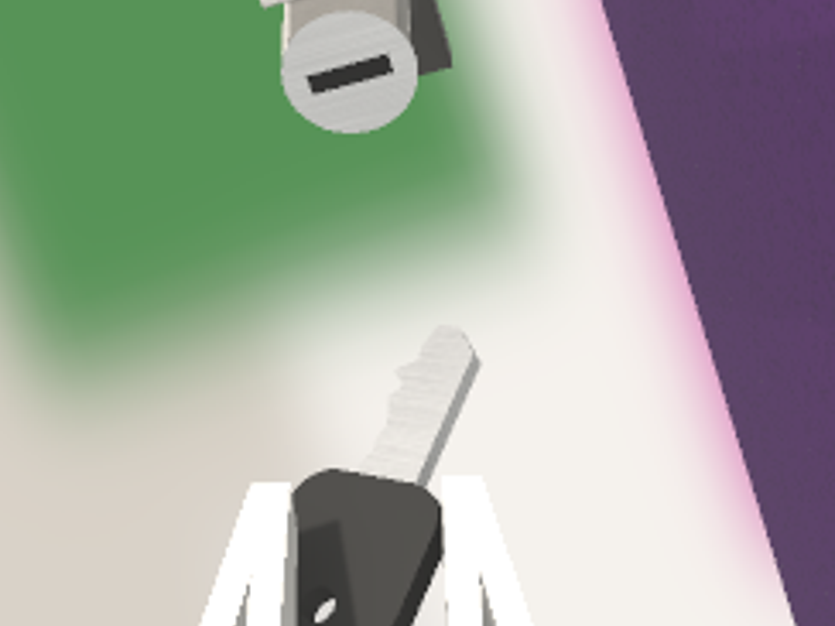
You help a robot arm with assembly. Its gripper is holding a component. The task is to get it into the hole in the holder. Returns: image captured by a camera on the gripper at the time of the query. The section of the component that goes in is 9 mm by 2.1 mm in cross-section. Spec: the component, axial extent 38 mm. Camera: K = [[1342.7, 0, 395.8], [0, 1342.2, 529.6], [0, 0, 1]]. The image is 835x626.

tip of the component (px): (452, 331)
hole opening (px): (349, 74)
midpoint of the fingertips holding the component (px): (368, 509)
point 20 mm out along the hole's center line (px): (350, 187)
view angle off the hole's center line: 33°
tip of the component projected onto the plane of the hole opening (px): (442, 196)
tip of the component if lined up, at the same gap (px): (350, 208)

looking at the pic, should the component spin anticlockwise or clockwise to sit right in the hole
clockwise

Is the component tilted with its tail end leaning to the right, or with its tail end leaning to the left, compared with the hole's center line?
left

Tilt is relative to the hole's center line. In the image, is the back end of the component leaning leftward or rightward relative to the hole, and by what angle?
Leftward, 25°

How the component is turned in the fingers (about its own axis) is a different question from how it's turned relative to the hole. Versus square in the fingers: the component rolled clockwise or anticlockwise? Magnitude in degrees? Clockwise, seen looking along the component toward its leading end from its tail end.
anticlockwise, 26°

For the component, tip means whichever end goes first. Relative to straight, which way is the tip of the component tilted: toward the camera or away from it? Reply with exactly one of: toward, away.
toward

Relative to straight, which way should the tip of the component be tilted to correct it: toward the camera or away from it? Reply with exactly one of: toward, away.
away

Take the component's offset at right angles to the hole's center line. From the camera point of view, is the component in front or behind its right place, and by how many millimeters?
Behind, 17.0 mm

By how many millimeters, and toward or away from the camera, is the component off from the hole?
17.0 mm away from the camera.
